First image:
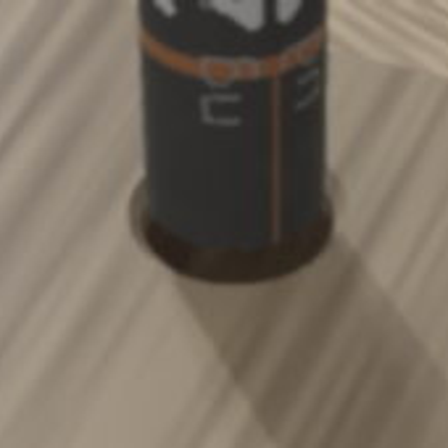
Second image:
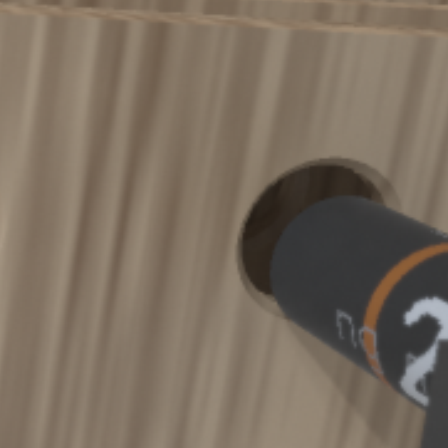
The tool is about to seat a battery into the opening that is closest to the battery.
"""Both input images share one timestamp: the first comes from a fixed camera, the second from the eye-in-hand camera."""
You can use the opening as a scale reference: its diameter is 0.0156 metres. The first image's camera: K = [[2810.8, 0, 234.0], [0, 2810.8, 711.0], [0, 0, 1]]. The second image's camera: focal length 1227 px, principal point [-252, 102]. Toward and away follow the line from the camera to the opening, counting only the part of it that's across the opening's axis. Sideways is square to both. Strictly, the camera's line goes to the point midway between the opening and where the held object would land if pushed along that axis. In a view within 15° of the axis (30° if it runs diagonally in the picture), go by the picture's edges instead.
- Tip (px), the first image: [235, 196]
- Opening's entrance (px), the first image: [237, 209]
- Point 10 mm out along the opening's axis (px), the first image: [233, 110]
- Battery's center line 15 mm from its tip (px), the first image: [233, 34]
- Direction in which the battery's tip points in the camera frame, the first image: [0.01, 0.68, 0.73]
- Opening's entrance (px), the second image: [320, 241]
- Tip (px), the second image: [336, 264]
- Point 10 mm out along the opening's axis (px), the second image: [380, 281]
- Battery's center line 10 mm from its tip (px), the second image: [399, 299]
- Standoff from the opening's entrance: 2.6 mm
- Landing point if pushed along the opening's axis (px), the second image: [322, 254]
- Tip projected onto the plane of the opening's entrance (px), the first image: [236, 221]
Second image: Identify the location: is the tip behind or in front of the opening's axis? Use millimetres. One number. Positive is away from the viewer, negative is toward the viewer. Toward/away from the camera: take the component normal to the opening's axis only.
1.1
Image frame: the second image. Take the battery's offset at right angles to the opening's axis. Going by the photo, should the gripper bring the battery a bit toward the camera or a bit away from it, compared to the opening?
A bit toward the camera, 1.1 mm.
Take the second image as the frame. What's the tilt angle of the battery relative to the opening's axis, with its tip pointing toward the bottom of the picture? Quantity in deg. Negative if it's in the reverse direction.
3.6
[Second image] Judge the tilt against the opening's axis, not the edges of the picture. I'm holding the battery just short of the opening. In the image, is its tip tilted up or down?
Down
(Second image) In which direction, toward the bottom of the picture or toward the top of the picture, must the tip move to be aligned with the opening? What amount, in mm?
Up, 1.0 mm
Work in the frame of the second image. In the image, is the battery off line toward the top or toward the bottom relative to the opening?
Toward the bottom
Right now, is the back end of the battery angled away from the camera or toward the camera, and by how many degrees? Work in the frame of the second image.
Toward the camera, 2.4 degrees
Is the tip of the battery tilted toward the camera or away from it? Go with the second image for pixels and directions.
away
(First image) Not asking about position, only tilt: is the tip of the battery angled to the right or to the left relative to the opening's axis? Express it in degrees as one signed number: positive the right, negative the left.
-1.4
